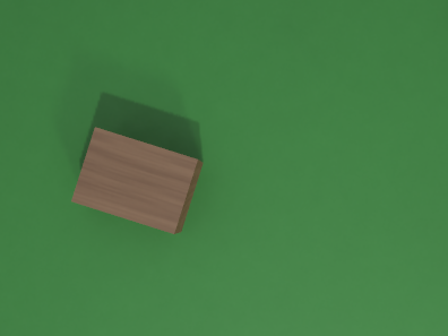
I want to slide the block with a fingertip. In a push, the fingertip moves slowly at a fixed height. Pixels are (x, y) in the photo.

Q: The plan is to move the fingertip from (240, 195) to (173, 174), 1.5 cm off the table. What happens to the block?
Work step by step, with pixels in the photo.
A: In the photo, it goes mostly left.
The center of mass is at (139, 181).
The push's line passes above the center of mass.
Pushing left, above the center of mass, turns it counterclockwise.
Answer: It slides, and turns counterclockwise by about 15° (seen from above).
